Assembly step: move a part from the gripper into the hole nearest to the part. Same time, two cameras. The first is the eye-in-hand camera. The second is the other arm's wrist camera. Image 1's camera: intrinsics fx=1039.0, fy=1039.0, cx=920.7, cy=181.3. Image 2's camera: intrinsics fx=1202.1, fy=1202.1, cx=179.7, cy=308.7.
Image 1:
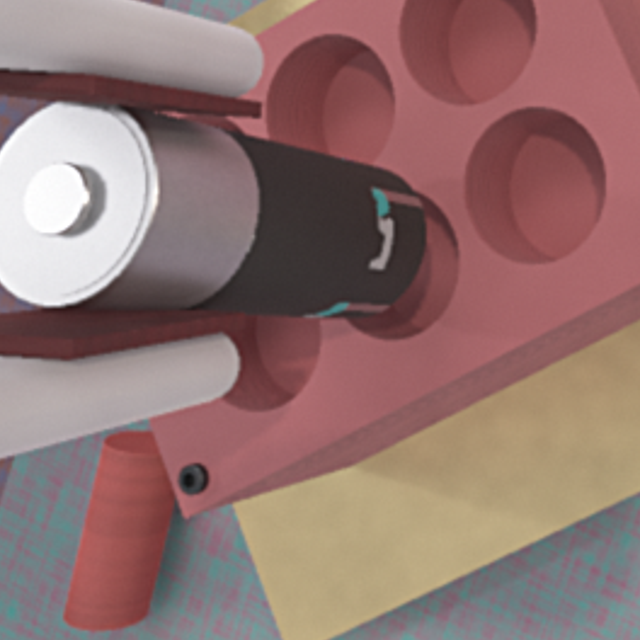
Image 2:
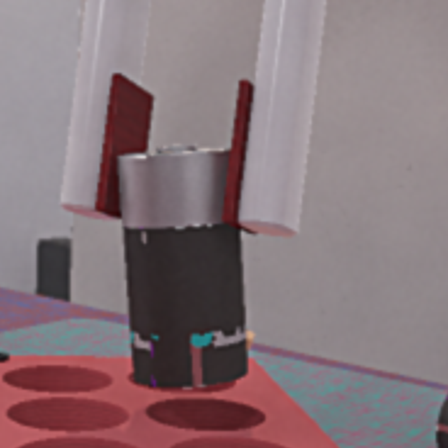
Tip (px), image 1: (359, 241)
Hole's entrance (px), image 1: (391, 263)
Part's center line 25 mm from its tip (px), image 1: (235, 224)
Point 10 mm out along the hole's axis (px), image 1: (349, 265)
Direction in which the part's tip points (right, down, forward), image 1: [0.20, 0.16, 0.97]
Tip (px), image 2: (191, 376)
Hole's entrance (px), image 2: (205, 413)
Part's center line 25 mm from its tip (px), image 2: (184, 265)
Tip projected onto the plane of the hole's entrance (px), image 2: (189, 411)
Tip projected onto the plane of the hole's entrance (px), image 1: (393, 241)
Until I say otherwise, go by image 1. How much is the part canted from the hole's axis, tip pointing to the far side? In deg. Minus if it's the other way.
+0.7
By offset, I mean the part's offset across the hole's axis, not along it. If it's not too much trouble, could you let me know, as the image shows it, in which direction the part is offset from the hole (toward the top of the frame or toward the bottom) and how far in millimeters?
Toward the top of the frame, 3.9 mm
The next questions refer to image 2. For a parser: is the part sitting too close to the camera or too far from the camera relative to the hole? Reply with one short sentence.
It is too far from the camera.
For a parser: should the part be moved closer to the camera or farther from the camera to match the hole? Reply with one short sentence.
It should be moved closer to the camera.
